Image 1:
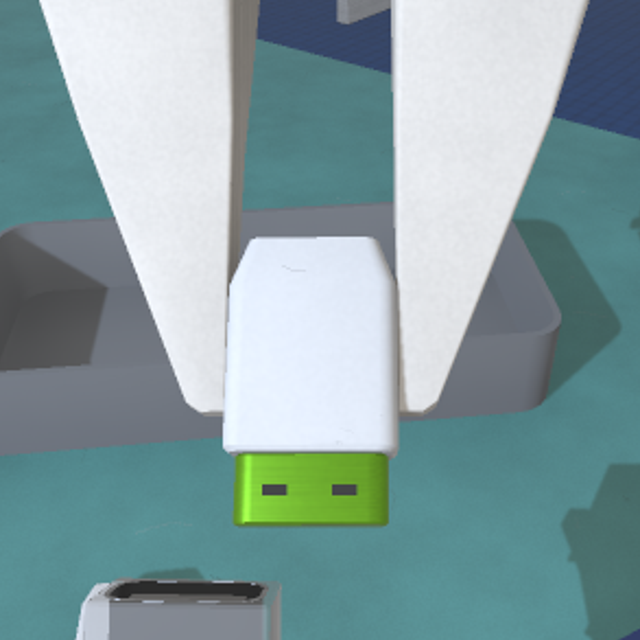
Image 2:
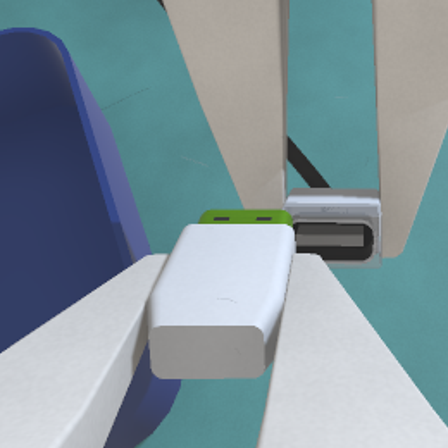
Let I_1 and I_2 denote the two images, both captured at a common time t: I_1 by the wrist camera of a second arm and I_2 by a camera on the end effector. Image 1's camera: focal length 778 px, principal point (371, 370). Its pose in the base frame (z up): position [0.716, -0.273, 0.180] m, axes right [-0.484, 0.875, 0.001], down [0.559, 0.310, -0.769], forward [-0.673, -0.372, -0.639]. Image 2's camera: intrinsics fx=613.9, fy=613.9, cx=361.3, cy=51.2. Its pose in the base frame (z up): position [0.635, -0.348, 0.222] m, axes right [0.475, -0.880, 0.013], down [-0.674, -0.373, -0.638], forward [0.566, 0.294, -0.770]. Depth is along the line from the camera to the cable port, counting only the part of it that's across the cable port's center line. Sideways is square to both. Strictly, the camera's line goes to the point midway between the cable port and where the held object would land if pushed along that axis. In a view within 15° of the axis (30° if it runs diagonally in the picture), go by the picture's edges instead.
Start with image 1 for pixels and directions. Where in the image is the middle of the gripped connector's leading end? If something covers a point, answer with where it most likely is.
(311, 525)
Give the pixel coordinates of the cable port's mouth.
(188, 590)
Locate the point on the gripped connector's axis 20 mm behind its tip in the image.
(314, 357)
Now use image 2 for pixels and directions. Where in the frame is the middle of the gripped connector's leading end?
(246, 226)
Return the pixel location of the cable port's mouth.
(329, 241)
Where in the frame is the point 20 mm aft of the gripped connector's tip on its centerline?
(226, 291)
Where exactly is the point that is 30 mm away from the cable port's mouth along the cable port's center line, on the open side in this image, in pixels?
(319, 301)
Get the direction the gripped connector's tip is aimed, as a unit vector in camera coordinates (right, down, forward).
[-0.02, -0.24, 0.97]
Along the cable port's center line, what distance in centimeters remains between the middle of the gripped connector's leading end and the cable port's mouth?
0.9 cm
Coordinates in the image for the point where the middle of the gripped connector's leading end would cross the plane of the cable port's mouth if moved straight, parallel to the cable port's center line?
(255, 213)
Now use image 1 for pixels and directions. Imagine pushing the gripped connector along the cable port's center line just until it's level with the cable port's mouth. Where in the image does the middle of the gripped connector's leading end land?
(310, 607)
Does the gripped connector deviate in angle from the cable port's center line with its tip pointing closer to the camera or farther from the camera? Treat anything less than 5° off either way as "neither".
closer
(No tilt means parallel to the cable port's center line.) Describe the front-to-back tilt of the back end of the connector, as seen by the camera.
Leaning away from the camera
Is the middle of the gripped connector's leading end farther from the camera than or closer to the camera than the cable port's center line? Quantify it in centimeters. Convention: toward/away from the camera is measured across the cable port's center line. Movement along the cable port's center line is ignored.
0.8 cm closer
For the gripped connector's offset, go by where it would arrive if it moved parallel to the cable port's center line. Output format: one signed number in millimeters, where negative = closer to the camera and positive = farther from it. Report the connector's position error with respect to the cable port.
-8
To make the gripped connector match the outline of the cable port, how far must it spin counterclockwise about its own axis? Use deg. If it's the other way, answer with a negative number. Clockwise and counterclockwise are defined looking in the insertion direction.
0
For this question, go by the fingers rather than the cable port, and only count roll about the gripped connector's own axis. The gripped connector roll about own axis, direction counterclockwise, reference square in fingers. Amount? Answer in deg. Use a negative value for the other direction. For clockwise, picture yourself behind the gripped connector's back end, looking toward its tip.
0
